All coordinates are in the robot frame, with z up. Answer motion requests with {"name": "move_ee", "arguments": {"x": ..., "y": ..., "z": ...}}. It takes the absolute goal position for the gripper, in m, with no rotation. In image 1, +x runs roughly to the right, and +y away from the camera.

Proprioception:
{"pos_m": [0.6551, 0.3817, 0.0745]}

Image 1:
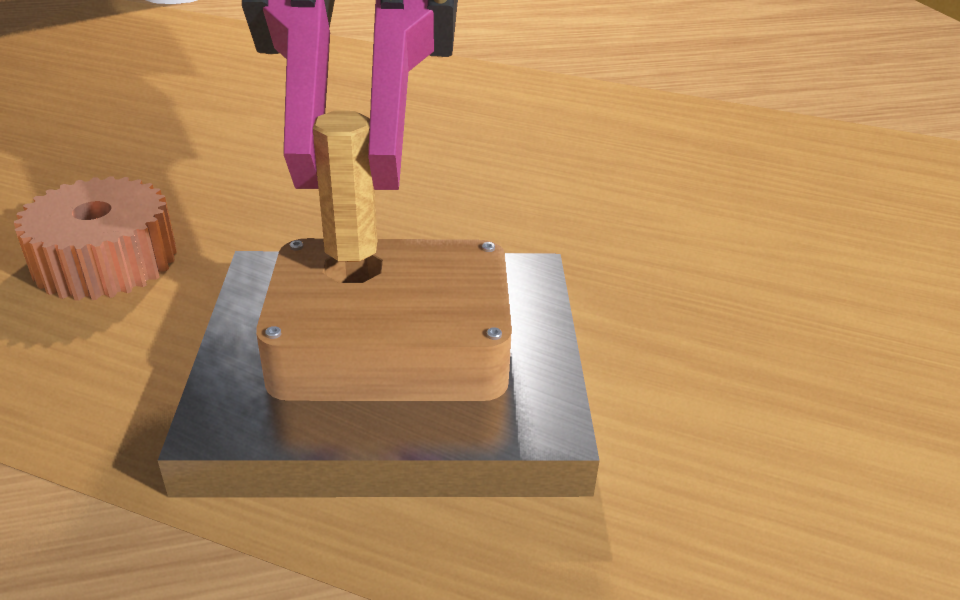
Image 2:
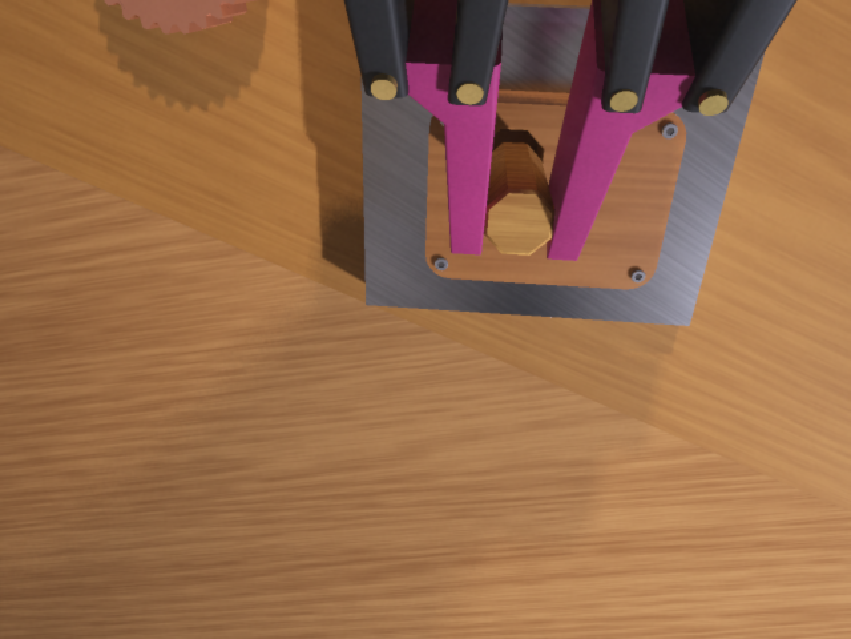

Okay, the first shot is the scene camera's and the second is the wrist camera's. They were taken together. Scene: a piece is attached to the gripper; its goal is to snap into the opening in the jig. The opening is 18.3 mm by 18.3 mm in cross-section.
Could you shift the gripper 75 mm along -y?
{"name": "move_ee", "arguments": {"x": 0.6551, "y": 0.3067, "z": 0.0745}}
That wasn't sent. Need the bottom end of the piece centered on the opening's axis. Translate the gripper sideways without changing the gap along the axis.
{"name": "move_ee", "arguments": {"x": 0.6551, "y": 0.3825, "z": 0.0745}}
